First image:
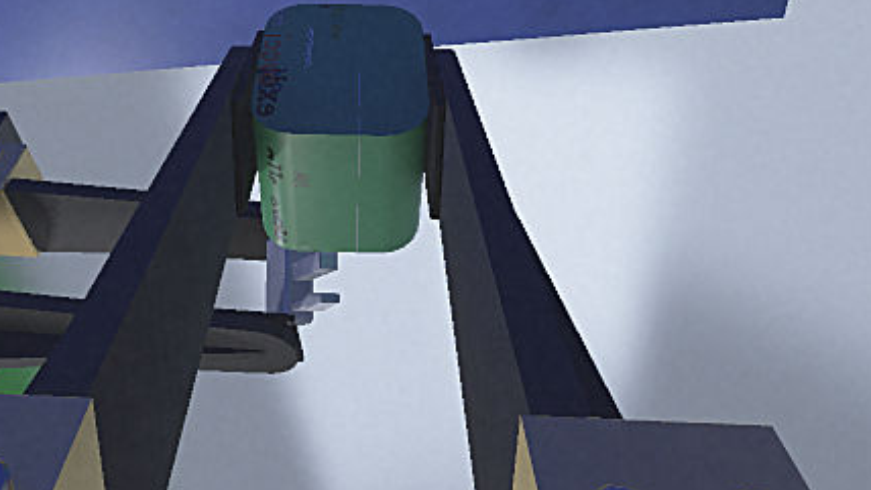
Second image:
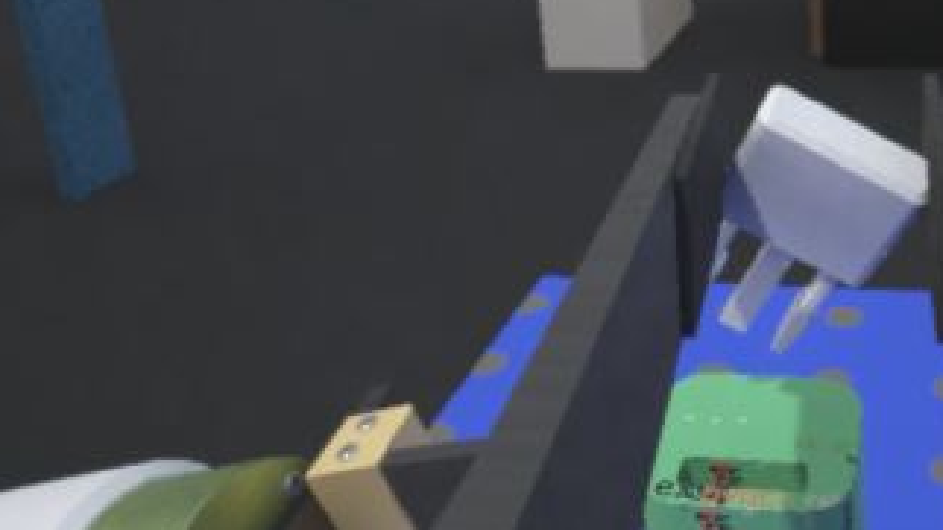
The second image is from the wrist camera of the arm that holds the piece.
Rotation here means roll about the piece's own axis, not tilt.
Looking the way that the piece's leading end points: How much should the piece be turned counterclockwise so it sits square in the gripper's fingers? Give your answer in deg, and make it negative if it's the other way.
17
